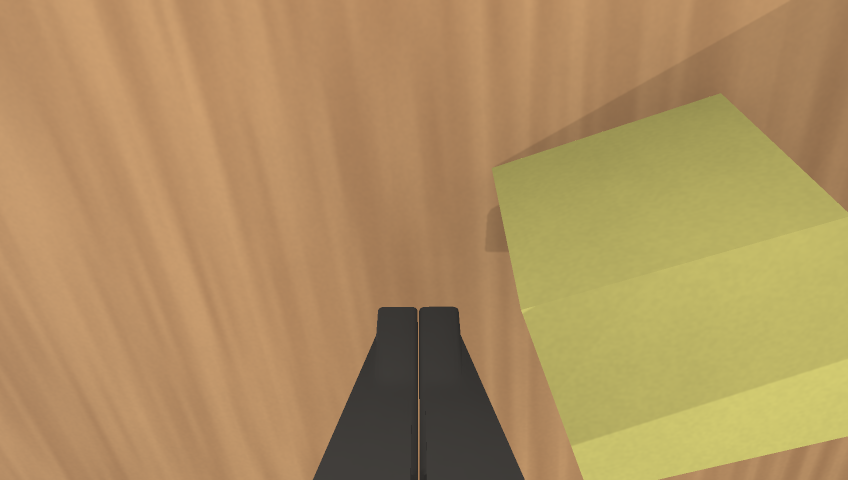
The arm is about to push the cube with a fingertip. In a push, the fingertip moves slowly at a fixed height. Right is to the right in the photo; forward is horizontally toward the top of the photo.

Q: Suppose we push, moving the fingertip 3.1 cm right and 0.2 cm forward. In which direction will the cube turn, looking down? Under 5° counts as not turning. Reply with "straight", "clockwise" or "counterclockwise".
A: counterclockwise
